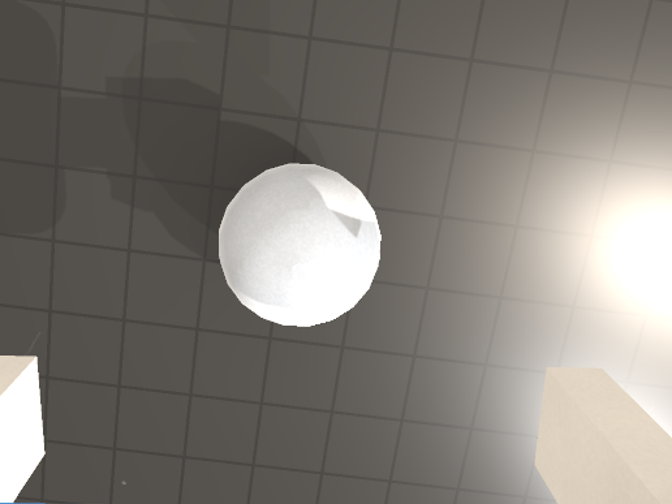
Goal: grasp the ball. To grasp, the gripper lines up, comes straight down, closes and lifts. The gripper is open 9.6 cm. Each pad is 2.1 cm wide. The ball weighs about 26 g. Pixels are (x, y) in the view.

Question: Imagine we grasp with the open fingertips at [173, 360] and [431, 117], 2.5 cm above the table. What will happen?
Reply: It's held firmly, and lifts cleanly.
